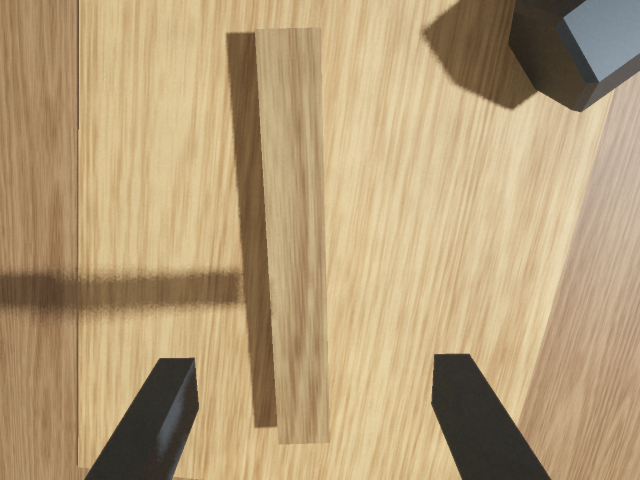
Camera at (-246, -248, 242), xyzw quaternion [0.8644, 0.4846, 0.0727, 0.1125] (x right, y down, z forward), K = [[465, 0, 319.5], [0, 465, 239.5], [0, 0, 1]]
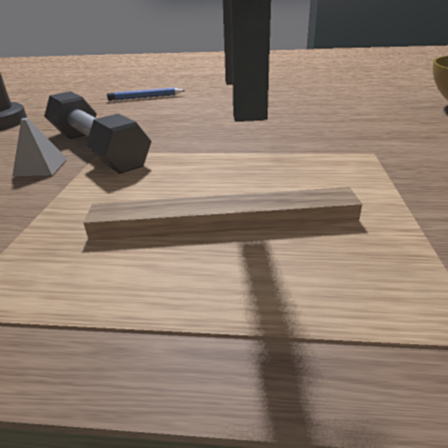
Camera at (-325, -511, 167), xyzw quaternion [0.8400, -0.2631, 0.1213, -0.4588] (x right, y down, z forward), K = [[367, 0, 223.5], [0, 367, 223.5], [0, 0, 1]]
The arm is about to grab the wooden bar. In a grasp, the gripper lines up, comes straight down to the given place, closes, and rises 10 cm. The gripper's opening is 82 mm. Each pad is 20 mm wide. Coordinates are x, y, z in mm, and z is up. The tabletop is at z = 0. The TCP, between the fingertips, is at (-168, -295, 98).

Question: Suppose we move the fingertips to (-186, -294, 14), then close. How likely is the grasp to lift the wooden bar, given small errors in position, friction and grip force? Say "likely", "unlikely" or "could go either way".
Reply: could go either way

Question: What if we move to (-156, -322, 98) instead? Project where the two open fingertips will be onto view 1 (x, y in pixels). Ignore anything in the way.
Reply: (154, 441) and (380, 437)

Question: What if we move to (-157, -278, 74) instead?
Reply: (261, 350) and (465, 347)

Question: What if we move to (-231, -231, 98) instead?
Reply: (250, 126) and (521, 123)
